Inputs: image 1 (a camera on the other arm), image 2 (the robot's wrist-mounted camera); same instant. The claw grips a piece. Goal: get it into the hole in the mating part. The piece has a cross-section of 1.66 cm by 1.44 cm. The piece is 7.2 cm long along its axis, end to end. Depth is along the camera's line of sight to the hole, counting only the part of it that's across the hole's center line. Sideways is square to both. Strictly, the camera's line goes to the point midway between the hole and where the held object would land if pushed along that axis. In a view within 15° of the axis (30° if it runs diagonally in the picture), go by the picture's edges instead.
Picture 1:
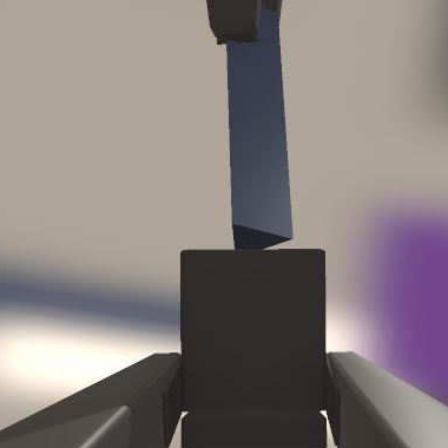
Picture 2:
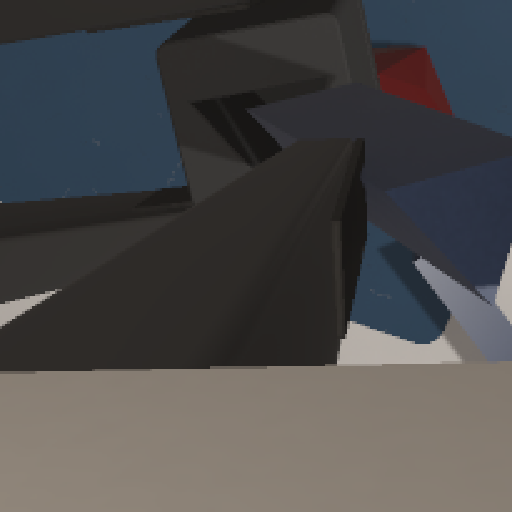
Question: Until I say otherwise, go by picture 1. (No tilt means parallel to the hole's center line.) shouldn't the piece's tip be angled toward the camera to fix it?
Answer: no
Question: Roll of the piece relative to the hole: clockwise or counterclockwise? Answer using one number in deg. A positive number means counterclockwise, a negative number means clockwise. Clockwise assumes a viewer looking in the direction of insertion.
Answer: 0.3
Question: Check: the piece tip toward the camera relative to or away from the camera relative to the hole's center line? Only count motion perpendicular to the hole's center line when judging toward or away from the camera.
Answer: away
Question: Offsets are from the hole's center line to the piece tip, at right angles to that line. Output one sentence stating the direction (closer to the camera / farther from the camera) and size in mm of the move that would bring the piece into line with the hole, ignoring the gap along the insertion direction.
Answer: Move it 7.1 mm closer to the camera.
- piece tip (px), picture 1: [253, 240]
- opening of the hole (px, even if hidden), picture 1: [254, 259]
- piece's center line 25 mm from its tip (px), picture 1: [249, 154]
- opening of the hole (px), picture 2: [266, 129]
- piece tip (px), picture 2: [309, 127]
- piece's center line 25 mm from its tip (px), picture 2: [353, 150]
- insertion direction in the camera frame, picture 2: [-0.02, -0.25, 0.97]
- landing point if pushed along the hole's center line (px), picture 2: [313, 119]
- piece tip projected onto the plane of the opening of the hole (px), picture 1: [253, 263]
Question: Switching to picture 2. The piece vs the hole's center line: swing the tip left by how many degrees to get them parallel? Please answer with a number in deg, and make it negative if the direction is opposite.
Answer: -13.9
